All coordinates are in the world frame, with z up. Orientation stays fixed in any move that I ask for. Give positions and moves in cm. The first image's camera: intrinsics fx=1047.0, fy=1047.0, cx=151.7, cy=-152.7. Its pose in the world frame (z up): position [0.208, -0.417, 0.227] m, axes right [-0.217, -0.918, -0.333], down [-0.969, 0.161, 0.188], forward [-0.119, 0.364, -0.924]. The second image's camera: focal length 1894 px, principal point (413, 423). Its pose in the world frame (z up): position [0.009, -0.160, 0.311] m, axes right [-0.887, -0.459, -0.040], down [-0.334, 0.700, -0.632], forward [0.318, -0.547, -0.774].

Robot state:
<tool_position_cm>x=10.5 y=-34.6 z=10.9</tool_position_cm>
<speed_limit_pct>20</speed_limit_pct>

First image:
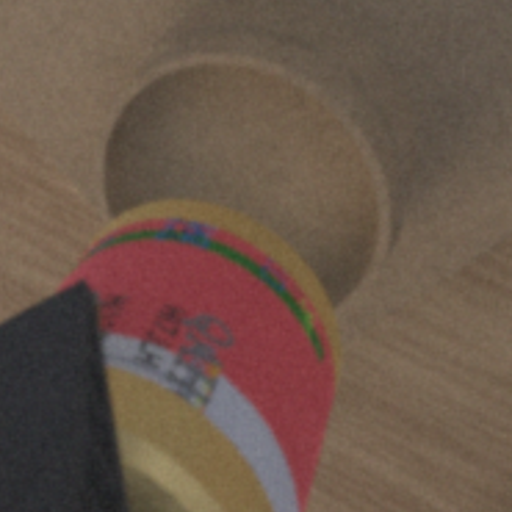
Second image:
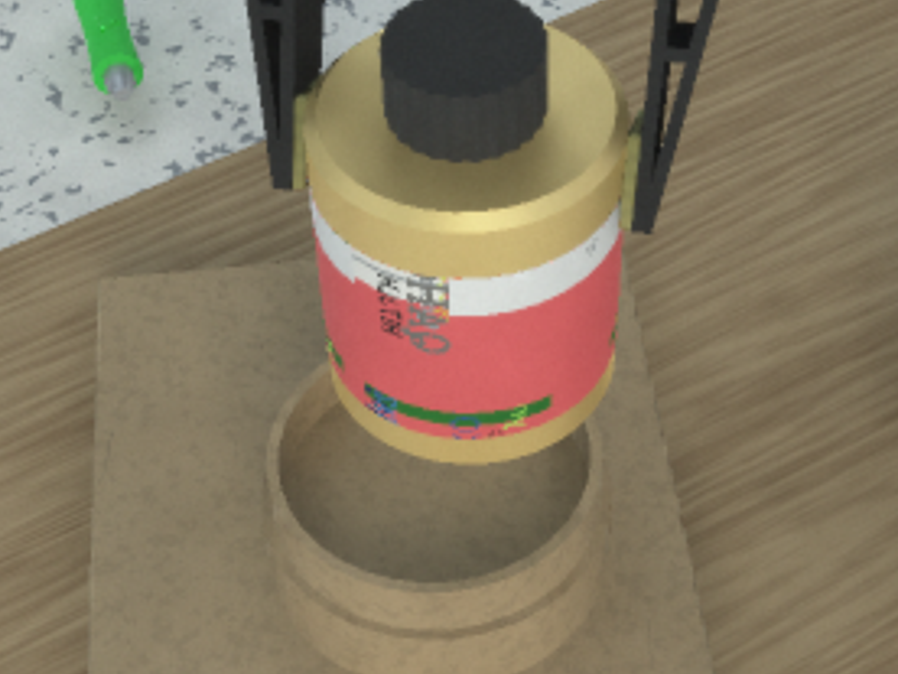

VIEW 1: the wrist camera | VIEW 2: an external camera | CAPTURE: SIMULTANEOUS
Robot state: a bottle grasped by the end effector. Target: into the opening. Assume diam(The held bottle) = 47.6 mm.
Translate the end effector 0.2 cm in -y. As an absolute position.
x=10.5 y=-34.8 z=10.9
